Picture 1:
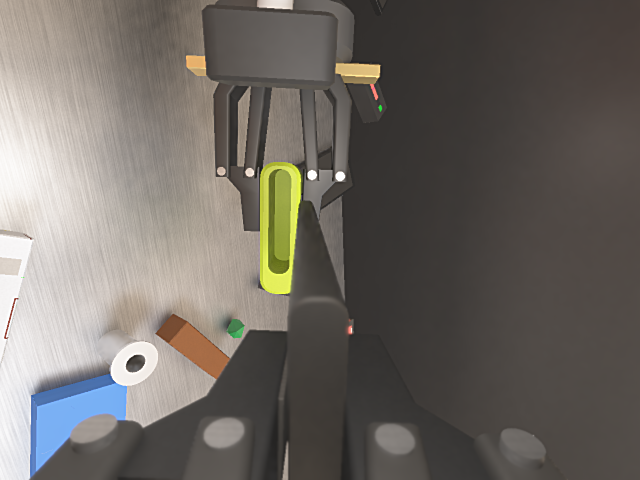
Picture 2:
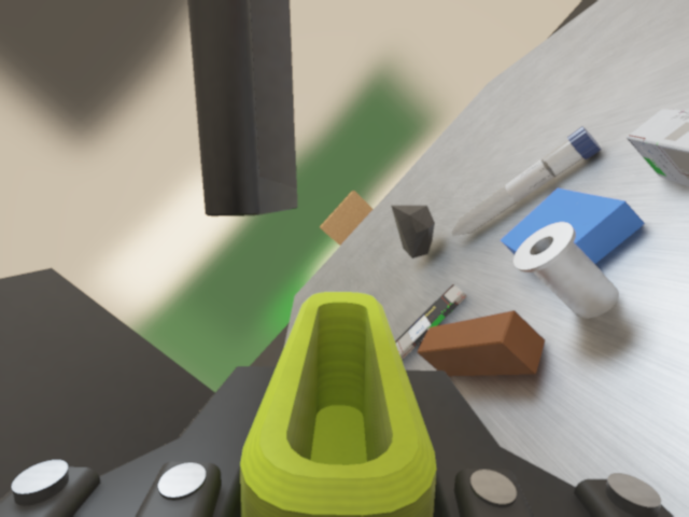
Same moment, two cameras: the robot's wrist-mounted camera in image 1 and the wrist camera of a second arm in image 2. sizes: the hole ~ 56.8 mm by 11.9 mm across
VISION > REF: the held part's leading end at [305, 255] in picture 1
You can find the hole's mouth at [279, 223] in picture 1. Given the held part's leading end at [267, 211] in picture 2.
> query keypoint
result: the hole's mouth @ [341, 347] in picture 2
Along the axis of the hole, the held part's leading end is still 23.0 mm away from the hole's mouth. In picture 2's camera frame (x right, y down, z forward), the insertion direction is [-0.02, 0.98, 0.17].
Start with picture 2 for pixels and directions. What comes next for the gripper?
Swing the held part's tail end 2° to the right, pivoting on its tip. Move the held part 14 mm to the right and 13 mm nearer to the camera. Then guide it straight in.
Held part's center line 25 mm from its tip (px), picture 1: [306, 270]
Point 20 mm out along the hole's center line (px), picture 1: [274, 229]
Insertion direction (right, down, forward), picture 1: [-0.01, -0.22, 0.98]
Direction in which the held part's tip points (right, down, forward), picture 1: [-0.05, -0.22, 0.97]
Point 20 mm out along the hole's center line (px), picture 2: [344, 233]
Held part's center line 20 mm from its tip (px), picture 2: [261, 101]
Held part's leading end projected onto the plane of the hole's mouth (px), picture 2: [268, 324]
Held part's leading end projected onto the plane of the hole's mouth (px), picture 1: [306, 244]
